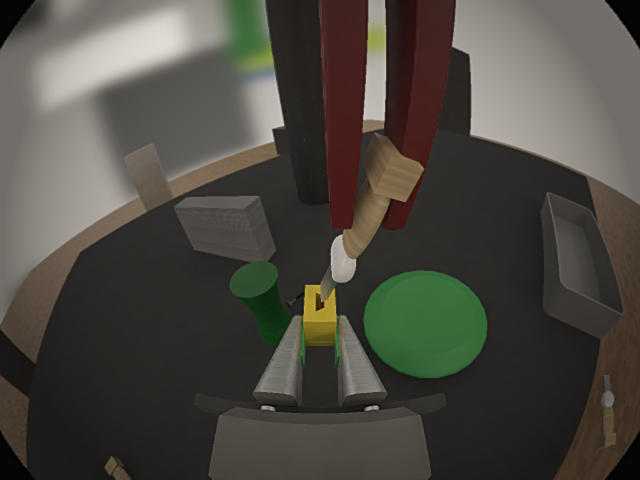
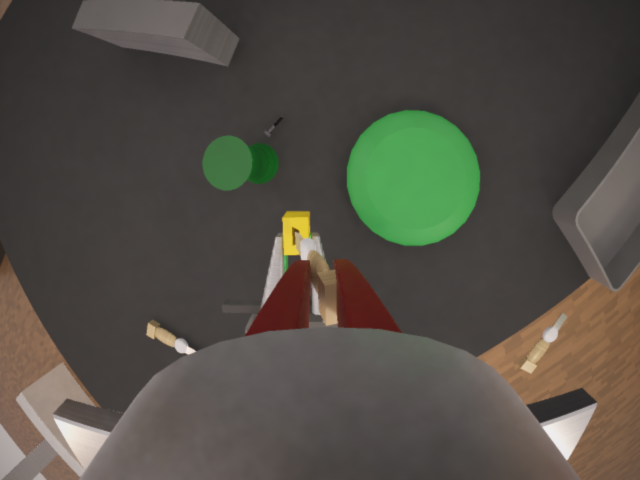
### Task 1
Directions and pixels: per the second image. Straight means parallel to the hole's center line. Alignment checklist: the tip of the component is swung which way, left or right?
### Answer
left
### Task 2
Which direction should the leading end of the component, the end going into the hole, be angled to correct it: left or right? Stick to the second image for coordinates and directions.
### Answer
right
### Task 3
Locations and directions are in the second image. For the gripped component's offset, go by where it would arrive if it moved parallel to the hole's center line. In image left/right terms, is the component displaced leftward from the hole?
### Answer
No
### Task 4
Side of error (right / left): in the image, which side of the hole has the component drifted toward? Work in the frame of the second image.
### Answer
Right
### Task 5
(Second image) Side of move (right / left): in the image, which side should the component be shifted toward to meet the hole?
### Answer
Left
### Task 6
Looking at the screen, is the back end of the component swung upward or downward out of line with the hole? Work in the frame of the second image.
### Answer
downward
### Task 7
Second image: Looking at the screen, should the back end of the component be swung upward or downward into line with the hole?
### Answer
upward
